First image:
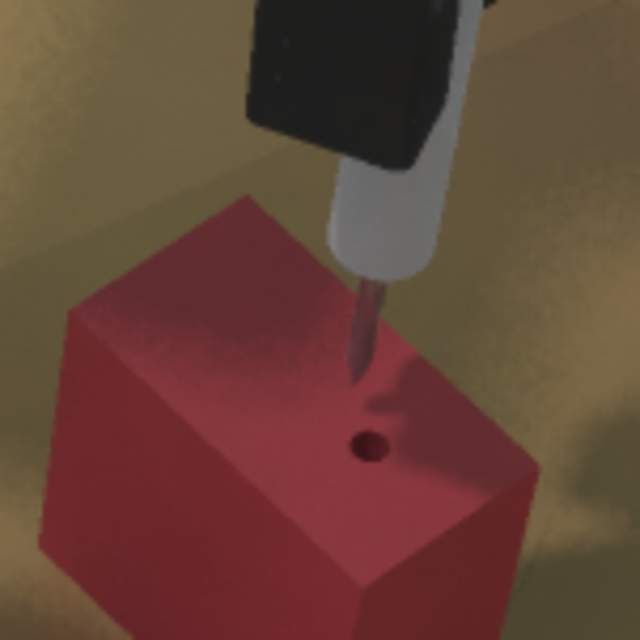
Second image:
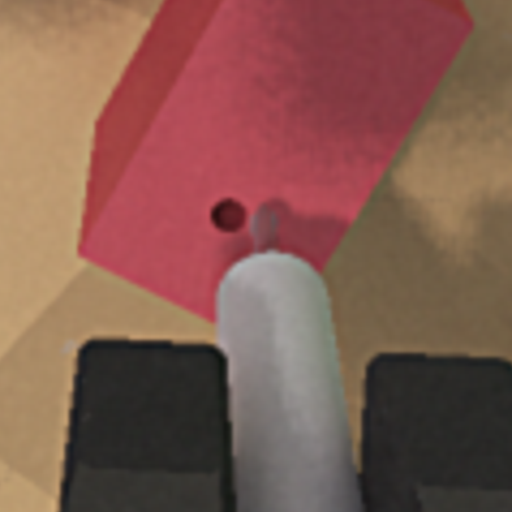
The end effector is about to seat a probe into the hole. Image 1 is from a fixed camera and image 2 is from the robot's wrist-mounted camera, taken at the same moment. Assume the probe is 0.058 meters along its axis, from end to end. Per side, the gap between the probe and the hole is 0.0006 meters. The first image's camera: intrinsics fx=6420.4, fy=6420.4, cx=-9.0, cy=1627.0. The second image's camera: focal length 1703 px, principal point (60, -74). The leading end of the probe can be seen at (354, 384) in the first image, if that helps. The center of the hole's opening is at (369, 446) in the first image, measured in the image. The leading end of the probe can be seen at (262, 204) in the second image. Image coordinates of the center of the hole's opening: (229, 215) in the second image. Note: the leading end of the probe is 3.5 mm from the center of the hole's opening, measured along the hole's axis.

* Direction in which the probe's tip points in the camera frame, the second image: [0.07, -0.26, 0.96]
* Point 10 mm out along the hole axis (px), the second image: (231, 265)
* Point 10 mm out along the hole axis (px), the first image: (384, 371)
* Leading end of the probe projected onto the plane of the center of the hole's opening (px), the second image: (261, 187)
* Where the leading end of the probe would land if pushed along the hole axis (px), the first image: (349, 410)
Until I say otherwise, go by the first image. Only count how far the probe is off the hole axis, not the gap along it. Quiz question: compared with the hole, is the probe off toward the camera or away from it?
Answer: Away from it
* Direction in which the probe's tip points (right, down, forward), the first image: [-0.07, 0.47, 0.88]
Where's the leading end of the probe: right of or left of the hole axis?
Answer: Left
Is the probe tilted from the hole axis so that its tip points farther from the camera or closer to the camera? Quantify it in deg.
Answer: 0°
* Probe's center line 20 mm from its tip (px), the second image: (273, 311)
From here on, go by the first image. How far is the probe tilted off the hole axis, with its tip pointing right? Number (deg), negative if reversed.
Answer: 0
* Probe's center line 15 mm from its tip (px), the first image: (376, 268)
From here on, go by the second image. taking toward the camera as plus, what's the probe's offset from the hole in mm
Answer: +2.6 mm
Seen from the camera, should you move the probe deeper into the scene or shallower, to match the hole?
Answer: Deeper
